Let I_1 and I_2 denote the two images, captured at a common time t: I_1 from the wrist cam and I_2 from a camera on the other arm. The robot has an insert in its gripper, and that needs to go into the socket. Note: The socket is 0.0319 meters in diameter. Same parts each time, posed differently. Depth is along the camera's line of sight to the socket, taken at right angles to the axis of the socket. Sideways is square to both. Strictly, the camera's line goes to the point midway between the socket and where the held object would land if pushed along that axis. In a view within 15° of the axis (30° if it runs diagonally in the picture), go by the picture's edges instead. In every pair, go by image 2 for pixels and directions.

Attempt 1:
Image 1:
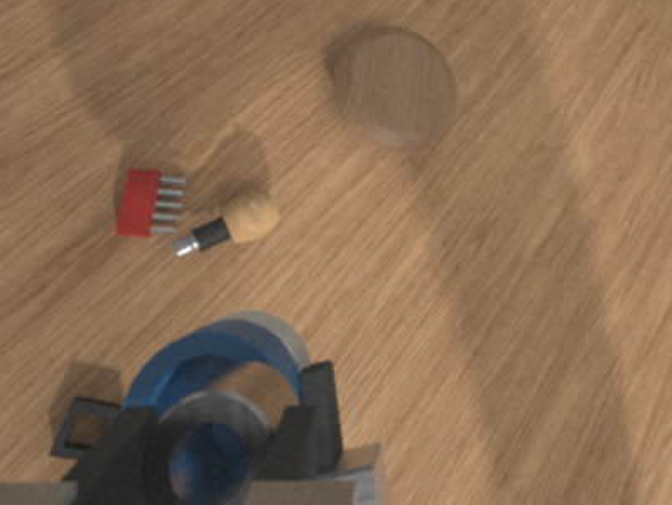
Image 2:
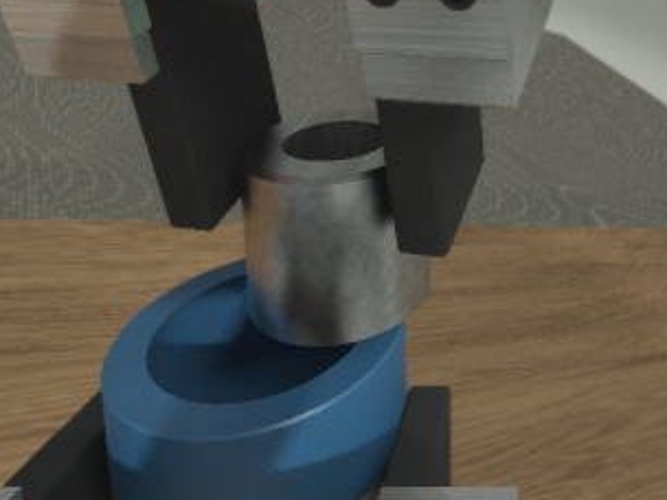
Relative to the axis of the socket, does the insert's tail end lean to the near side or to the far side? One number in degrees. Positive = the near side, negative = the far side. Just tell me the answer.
0
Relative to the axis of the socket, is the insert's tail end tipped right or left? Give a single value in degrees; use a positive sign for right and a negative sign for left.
0
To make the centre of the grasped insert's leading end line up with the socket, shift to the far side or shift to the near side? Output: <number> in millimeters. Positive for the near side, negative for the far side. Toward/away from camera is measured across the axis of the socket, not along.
-4.2
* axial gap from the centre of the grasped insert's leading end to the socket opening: 6.5 mm

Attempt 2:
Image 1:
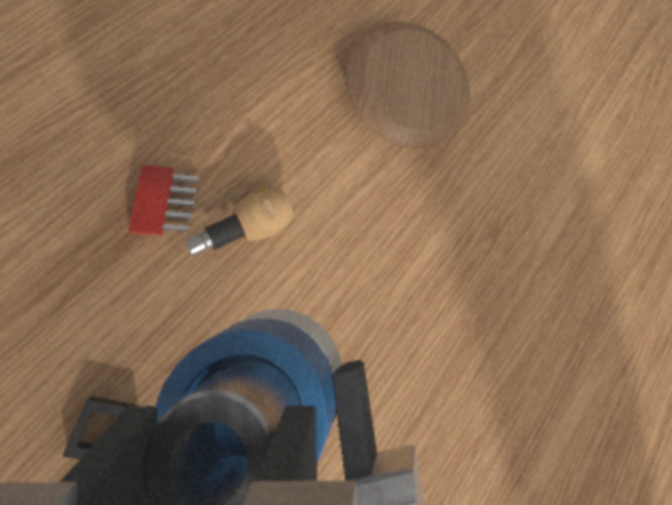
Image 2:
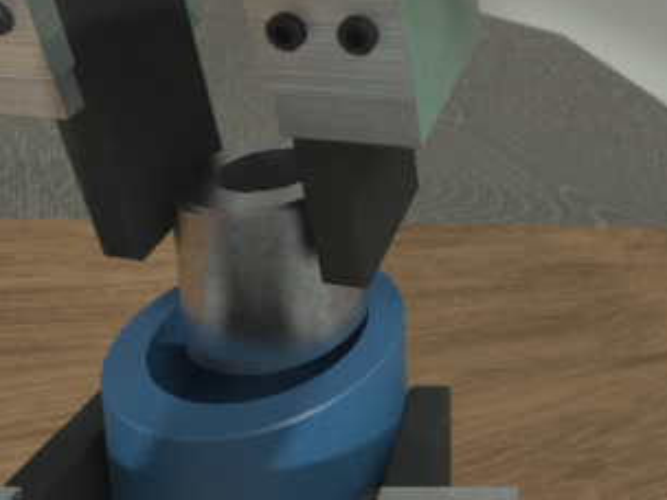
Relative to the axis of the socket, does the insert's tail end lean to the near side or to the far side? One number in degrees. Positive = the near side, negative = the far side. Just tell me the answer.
-1
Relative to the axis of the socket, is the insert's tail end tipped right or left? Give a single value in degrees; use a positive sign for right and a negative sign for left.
-1
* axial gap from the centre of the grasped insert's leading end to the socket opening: 1.6 mm
